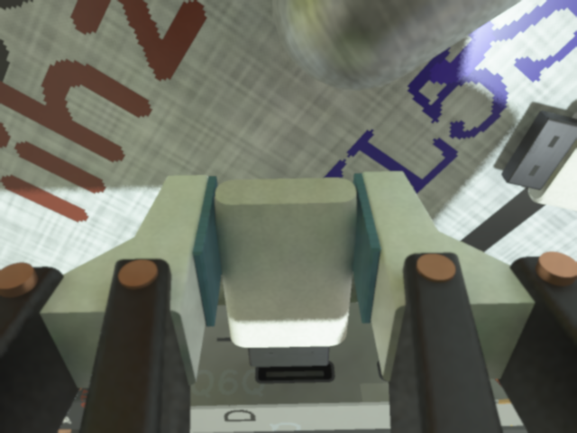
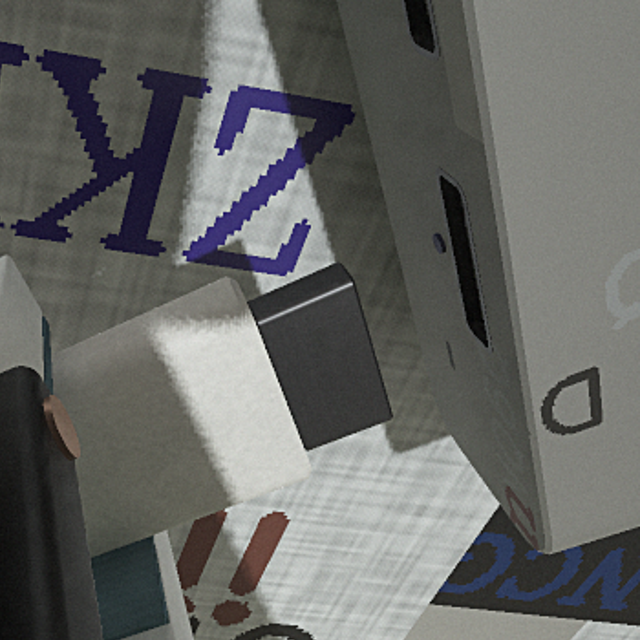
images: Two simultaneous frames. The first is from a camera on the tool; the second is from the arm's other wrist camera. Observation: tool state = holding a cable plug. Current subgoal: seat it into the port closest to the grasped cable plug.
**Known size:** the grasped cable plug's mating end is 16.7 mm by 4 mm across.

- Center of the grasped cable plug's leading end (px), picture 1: (288, 358)
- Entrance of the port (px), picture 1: (294, 371)
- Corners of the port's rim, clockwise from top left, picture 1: (258, 364), (330, 362), (332, 379), (257, 381)
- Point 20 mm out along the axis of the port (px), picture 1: (294, 315)
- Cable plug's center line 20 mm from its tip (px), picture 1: (287, 294)
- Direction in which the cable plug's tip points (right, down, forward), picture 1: [0.01, 0.79, 0.62]
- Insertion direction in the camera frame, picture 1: [0.01, 0.79, 0.62]
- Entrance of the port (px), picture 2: (465, 265)
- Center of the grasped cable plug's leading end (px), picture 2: (368, 343)
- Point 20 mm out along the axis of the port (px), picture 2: (251, 354)
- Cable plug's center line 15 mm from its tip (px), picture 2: (211, 406)
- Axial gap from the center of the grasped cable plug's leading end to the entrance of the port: 10 mm
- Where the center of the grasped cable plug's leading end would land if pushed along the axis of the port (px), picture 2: (486, 295)
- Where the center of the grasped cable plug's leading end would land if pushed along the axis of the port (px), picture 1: (289, 385)

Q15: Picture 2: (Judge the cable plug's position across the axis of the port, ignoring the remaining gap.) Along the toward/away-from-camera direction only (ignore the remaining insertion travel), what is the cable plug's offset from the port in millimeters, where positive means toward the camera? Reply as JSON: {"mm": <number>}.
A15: {"mm": 2}

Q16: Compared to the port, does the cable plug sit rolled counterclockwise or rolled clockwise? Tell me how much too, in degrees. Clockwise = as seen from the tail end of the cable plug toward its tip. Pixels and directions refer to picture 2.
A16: 0.0 deg

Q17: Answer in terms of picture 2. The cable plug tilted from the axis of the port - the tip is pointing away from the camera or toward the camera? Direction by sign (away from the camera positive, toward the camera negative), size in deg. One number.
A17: 0.0
